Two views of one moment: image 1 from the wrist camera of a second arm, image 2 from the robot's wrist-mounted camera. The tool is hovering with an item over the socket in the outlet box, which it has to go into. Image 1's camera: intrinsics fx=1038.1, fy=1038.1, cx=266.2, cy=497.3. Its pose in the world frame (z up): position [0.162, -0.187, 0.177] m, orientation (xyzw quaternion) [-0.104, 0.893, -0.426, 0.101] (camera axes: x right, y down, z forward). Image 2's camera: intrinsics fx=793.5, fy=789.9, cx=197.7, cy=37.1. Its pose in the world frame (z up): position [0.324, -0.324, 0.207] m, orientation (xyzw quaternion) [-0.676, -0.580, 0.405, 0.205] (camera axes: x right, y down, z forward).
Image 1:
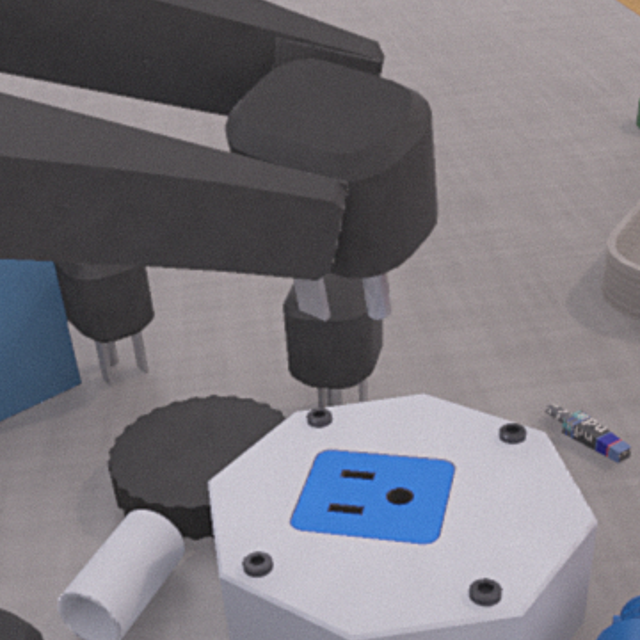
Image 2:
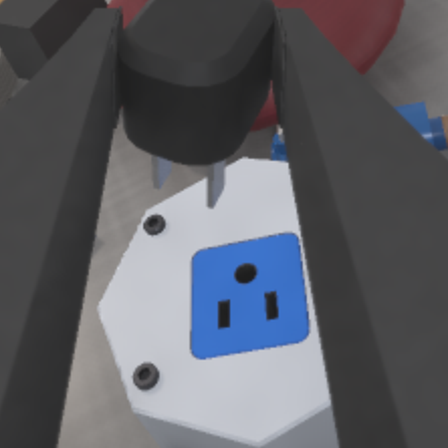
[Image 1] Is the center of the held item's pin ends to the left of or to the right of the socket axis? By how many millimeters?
2.3 mm left

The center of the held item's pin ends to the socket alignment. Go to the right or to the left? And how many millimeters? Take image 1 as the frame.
2.3 mm right

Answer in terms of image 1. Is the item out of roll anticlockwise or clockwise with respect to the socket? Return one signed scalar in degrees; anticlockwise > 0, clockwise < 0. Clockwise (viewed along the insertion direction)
-24

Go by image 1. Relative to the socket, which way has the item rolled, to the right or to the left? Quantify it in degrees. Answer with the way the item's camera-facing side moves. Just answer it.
24° left

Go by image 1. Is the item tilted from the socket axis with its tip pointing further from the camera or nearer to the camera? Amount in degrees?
17° further

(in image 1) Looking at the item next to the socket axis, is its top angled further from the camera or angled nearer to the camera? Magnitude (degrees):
17° nearer

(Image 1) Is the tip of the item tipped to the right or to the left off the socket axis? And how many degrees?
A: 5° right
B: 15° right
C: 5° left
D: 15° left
A

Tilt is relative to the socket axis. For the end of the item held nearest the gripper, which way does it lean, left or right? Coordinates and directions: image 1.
left

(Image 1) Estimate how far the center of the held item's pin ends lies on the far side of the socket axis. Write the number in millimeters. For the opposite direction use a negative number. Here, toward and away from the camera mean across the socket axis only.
-2.4

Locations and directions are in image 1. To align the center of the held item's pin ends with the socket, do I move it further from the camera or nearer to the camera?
Further
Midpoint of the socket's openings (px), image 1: (374, 493)
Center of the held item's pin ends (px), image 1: (355, 301)
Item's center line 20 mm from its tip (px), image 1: (342, 223)
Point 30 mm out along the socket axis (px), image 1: (370, 380)
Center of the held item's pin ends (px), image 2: (198, 173)
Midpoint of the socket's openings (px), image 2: (246, 292)
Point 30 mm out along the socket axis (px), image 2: (212, 222)
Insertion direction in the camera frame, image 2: [0.31, 0.75, 0.59]
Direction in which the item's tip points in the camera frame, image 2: [0.00, 0.78, 0.63]
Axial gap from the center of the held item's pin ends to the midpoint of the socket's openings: 49.7 mm
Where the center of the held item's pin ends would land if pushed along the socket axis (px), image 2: (257, 296)
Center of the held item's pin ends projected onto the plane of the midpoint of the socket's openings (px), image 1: (364, 500)

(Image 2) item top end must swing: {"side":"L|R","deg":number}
{"side":"L","deg":17}

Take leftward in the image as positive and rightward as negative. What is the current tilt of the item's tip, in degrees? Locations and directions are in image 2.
17°
